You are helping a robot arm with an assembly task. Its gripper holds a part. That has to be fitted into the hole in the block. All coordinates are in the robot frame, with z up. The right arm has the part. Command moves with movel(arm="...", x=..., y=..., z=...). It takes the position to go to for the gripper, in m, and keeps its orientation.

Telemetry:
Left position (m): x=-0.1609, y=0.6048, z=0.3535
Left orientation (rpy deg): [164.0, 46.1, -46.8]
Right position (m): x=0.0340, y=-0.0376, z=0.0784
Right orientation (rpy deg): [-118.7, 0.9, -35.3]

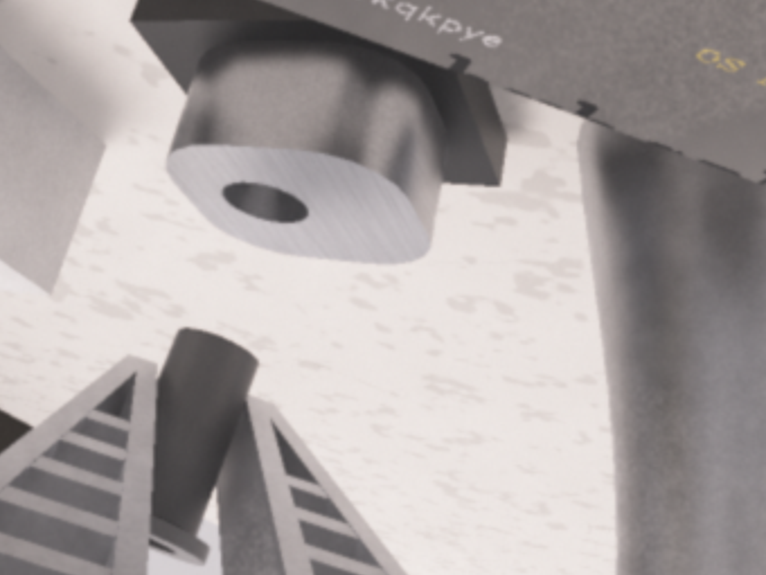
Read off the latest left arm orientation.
[164.0, 46.1, -46.8]
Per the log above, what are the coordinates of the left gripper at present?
x=-0.1609, y=0.6048, z=0.3535
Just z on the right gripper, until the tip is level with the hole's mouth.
movel(arm="right", x=0.0340, y=-0.0376, z=0.0585)
